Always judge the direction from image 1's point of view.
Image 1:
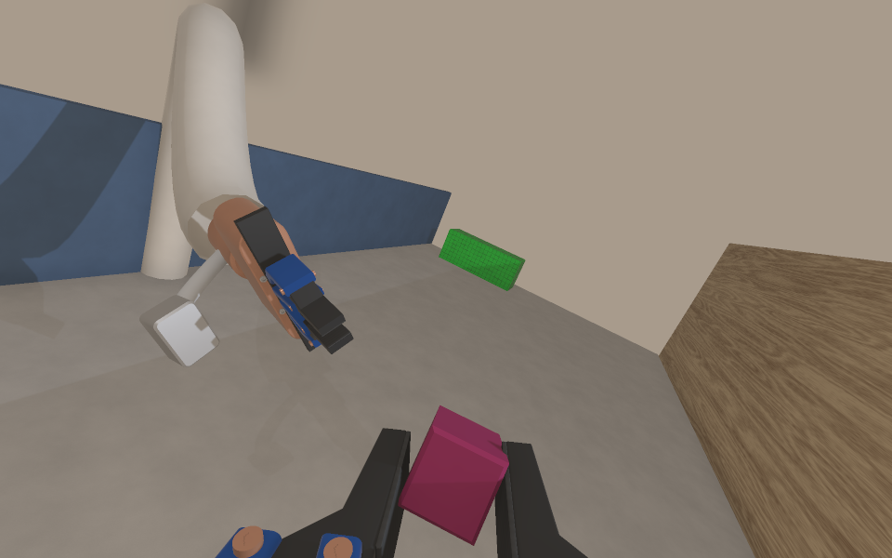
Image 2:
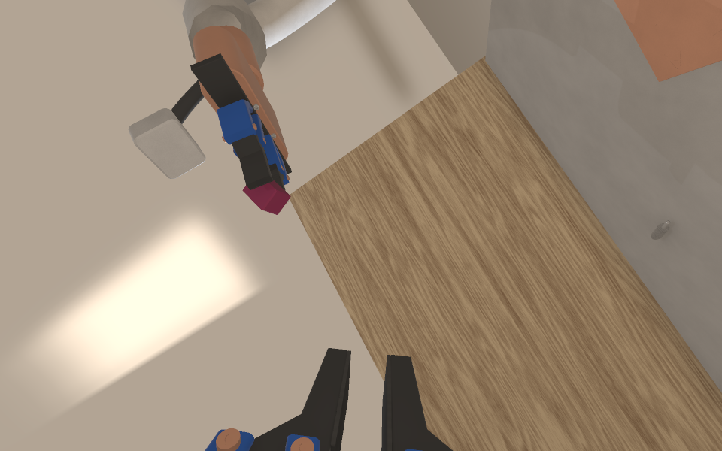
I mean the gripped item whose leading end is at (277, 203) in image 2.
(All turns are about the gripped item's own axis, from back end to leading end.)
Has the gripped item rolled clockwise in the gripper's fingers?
yes
